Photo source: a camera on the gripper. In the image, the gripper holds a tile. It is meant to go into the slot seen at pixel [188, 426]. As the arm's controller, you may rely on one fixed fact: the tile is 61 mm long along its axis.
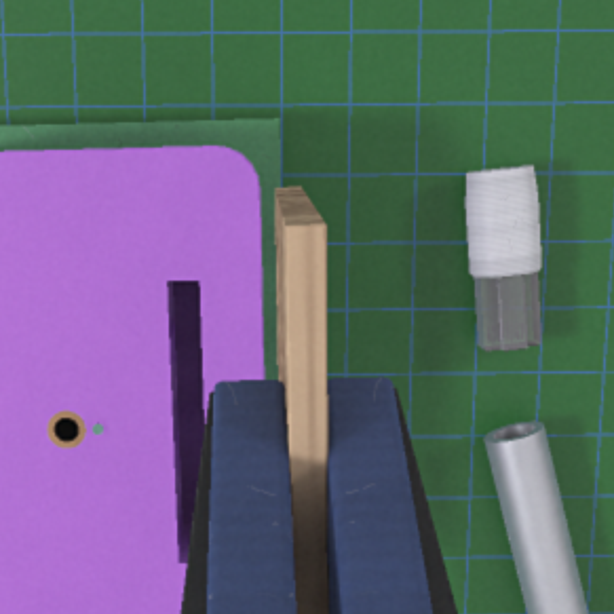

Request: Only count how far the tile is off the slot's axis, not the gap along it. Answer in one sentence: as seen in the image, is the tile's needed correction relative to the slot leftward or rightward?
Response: Its needed correction is leftward.

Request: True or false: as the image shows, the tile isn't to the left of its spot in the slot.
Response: True

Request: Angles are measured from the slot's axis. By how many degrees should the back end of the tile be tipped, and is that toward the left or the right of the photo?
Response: 2°, toward the right.

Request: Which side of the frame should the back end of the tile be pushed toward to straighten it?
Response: Right

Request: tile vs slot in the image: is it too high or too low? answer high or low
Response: high

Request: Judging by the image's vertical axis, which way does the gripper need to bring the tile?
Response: Down
